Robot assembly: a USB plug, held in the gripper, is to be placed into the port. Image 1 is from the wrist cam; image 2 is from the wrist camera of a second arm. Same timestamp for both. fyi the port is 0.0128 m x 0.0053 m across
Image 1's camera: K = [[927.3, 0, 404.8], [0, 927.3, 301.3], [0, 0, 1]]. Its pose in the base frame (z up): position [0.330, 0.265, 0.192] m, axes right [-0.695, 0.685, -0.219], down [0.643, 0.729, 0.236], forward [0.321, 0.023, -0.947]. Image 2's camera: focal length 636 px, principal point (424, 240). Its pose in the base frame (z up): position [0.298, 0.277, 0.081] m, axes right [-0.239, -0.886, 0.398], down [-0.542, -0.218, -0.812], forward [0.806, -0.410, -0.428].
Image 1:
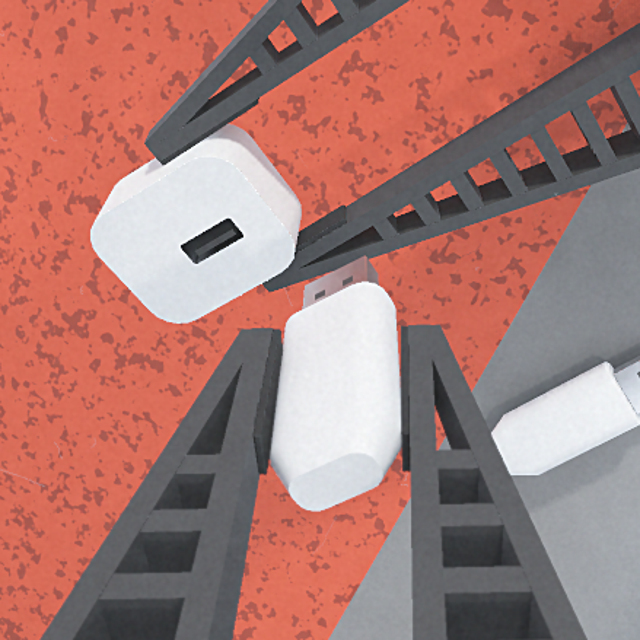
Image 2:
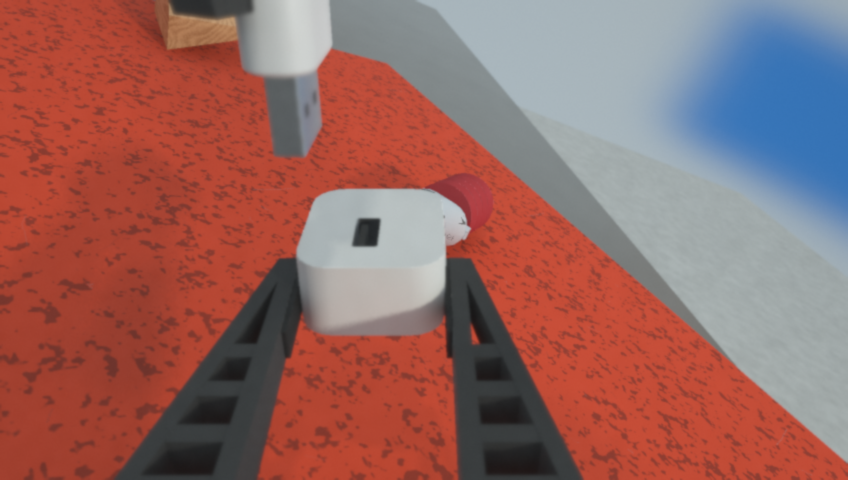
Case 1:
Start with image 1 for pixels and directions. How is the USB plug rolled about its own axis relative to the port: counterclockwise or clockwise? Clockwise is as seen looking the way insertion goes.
Clockwise
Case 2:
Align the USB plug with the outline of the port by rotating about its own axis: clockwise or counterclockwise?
Counterclockwise
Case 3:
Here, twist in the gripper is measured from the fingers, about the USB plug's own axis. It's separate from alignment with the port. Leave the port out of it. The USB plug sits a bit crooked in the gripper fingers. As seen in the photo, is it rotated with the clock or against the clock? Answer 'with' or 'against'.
against
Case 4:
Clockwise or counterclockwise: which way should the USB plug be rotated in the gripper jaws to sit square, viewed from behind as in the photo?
Clockwise
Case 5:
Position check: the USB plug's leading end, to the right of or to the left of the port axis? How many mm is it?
Right, 24.4 mm
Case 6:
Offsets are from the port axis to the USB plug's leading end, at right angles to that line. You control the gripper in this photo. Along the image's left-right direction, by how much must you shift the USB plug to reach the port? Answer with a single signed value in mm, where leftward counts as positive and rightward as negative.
+24.4 mm
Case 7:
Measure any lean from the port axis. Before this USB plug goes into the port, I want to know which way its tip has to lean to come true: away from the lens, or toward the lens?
Toward the lens
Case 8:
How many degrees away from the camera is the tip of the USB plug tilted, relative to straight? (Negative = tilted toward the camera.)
1.9°
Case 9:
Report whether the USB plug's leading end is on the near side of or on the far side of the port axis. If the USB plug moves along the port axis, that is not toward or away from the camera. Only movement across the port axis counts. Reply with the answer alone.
Near side
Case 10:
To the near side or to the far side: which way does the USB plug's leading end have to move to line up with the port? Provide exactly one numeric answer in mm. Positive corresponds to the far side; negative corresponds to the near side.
17.0
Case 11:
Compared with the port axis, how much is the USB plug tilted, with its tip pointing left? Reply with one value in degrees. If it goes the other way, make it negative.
1.7
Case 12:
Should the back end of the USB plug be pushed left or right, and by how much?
Left, 1.7°
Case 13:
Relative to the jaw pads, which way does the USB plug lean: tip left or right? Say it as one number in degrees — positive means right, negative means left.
-2.2
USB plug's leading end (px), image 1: (341, 280)
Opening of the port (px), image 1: (211, 241)
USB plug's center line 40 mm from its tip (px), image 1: (337, 436)
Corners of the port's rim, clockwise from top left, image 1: (178, 246), (229, 216), (245, 236), (195, 265)
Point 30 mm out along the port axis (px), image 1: (183, 327)
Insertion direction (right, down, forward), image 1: [-0.01, -0.56, 0.83]
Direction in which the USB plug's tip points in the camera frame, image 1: [-0.04, -0.53, 0.84]
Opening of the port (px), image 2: (366, 231)
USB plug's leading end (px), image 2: (299, 141)
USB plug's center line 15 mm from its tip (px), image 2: (287, 36)
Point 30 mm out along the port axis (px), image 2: (359, 89)
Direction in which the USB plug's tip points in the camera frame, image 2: [0.00, 0.85, 0.52]
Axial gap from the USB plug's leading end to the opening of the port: 30.5 mm
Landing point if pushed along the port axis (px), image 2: (316, 313)
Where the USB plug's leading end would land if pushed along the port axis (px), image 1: (349, 196)
